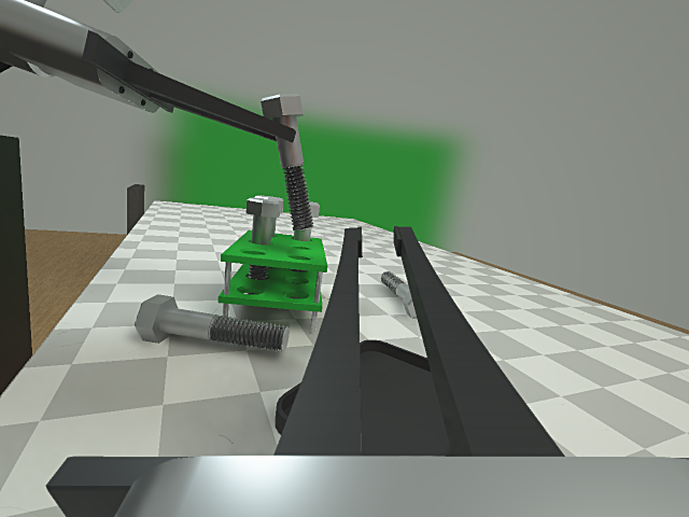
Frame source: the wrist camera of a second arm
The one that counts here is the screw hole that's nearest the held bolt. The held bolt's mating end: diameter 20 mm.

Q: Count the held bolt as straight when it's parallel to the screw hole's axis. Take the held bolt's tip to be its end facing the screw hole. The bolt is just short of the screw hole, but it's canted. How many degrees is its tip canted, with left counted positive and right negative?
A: -16°

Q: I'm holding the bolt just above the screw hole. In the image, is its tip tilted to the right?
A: Yes

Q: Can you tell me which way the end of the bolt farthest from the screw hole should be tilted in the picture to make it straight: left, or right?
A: Right

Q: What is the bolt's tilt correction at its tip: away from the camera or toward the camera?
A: The tip needs 4° toward the camera.

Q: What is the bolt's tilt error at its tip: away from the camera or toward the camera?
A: The tip is off by 4° away from the camera.

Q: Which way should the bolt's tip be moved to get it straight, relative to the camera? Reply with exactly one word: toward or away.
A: toward
